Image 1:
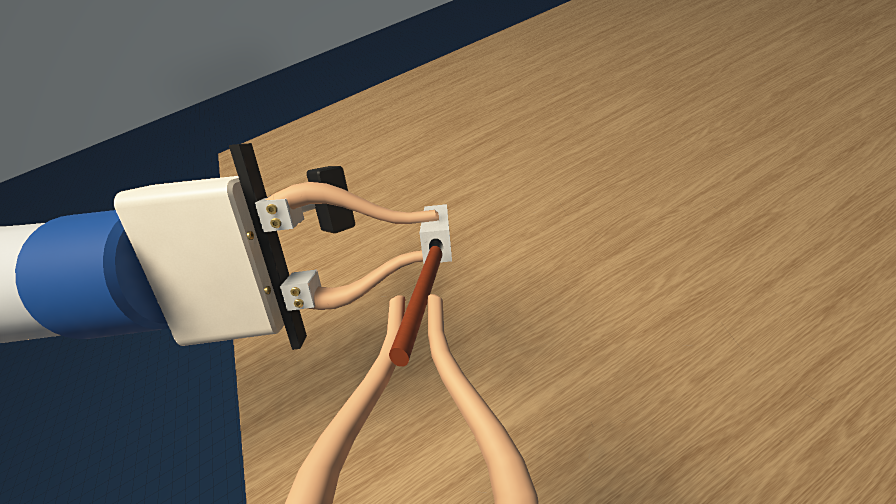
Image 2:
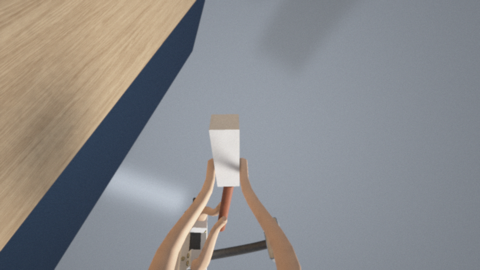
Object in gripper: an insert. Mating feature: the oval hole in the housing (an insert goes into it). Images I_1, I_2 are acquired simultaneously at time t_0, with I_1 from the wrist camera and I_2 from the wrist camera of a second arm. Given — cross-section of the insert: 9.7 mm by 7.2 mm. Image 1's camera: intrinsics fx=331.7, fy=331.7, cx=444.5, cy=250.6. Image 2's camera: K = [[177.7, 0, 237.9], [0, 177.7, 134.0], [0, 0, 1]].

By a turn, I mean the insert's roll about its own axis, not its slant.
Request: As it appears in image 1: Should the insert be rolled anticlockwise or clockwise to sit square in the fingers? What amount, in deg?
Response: 3.4 degrees clockwise
